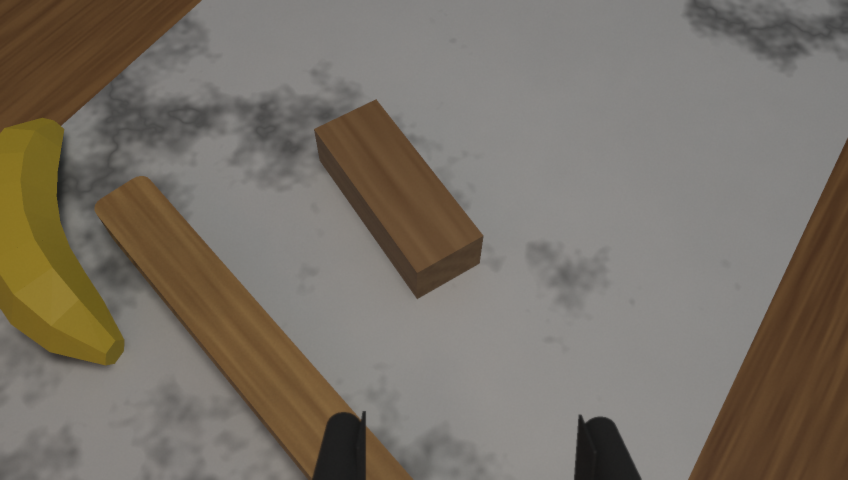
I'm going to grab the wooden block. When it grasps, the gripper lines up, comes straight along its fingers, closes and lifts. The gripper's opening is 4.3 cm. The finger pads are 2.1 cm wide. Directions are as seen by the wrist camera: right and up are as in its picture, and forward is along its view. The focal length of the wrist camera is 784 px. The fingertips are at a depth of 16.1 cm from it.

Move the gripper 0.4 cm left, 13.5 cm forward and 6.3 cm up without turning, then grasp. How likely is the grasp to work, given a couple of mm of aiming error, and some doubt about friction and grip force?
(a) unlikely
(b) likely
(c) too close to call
a

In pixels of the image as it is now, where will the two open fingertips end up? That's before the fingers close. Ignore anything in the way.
(380, 192) and (494, 194)

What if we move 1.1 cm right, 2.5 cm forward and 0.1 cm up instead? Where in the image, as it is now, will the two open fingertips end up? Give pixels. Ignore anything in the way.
(421, 422) and (602, 426)

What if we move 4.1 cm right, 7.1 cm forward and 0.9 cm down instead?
(522, 422) and (667, 424)
